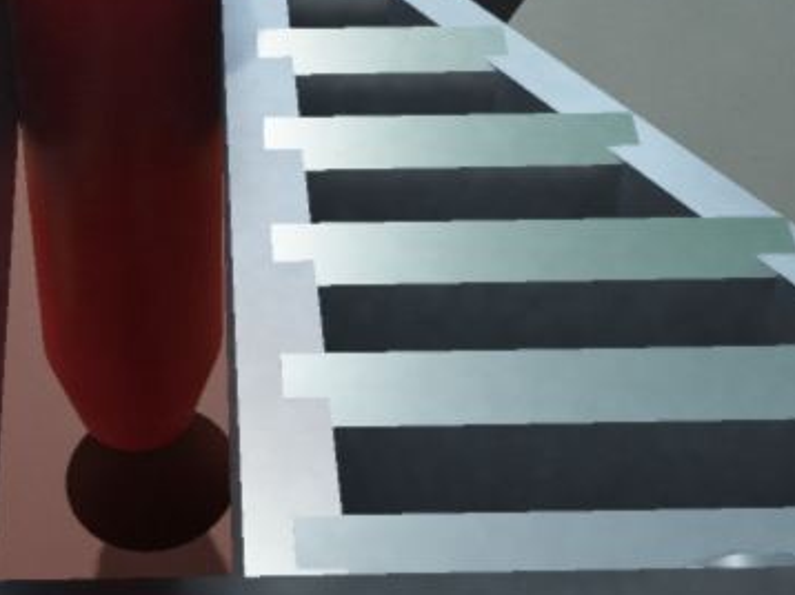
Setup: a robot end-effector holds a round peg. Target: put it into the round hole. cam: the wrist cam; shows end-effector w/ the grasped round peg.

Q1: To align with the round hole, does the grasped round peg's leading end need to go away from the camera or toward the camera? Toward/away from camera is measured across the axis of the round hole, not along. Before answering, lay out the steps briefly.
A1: Lower end at (136, 400), round hole at (152, 475)
Gap along the axis ≈ 7.0 mm
Pushed straight in, it lands at (146, 467)
Its miss has a component of 8.6 px away from the camera
Scale that way ≈ 13.0 px/mm
Offset = 8.6 / 13.0 = 0.7 mm
=> Toward

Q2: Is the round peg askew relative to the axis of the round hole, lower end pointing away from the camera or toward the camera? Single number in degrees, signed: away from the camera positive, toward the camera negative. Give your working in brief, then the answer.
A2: Lower end at (136, 400)
30 mm back along its center line: (116, 42)
If it were straight, that would be at (83, 46)
The difference has a component of 0.3 px away from the camera
At about 12.7 px/mm, that's 0.3 / 12.7 = 0.0 mm
Its back end leans asin(0.0 / 30) = 0° that way
=> 0

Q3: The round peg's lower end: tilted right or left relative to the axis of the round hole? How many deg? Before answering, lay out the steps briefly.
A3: Lower end at (136, 400)
30 mm back along its center line: (116, 42)
If it were straight, that would be at (83, 46)
The difference has a component of 33.7 px right
At about 19.21 px/mm, that's 33.7 / 19.21 = 1.8 mm
Its back end leans asin(1.8 / 30) = 3° that way, so its lower end points left
=> 3° left
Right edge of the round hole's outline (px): (237, 460)
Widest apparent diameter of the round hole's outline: 174 px
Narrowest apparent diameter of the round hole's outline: 146 px
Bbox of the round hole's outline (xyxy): [65, 403, 238, 551]
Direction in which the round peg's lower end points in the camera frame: [0.01, 0.78, 0.63]
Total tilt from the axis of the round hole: 3°
